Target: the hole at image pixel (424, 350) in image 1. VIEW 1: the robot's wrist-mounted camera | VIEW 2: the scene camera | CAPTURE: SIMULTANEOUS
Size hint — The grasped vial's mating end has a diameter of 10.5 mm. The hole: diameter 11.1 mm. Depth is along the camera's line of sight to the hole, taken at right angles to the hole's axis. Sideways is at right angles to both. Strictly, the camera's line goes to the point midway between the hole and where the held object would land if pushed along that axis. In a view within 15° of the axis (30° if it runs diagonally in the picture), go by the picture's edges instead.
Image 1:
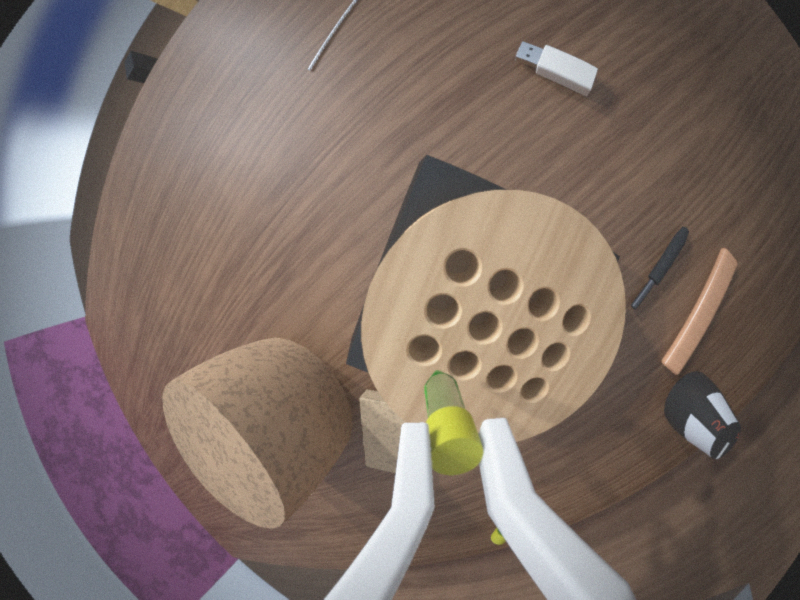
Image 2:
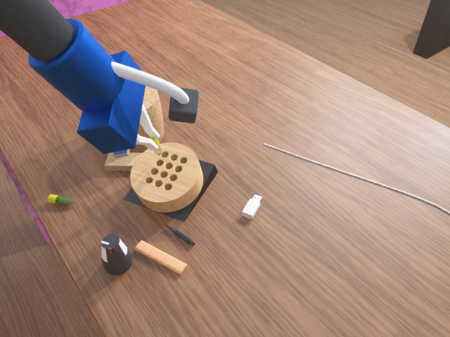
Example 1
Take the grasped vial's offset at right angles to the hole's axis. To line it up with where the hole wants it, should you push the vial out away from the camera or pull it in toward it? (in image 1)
Pull in
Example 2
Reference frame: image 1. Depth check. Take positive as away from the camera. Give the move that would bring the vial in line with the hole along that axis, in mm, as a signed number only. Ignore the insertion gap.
-5
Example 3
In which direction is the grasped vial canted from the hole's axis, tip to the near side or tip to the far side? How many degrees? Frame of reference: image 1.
1 degree to the far side
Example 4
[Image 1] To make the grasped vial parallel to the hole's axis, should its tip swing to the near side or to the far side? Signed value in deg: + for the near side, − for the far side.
1
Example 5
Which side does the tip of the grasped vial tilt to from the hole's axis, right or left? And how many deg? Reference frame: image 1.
5 degrees left
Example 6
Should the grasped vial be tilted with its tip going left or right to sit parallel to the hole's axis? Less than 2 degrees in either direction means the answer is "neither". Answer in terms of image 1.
Right
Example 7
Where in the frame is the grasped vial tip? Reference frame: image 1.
(437, 373)
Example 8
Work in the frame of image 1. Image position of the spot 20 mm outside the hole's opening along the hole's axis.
(423, 381)
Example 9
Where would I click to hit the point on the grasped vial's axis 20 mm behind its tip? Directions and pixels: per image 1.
(445, 408)
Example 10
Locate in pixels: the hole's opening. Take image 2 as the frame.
(164, 154)
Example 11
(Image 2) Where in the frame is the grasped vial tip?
(159, 154)
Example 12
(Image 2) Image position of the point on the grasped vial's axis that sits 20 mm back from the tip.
(156, 147)
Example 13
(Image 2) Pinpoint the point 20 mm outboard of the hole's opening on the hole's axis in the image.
(161, 146)
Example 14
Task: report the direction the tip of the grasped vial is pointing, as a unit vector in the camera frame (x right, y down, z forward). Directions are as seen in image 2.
[0.09, 0.47, 0.88]
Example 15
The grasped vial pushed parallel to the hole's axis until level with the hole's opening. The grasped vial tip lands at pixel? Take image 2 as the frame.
(160, 157)
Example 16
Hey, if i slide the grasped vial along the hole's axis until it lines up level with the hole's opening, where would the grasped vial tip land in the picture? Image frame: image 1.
(436, 363)
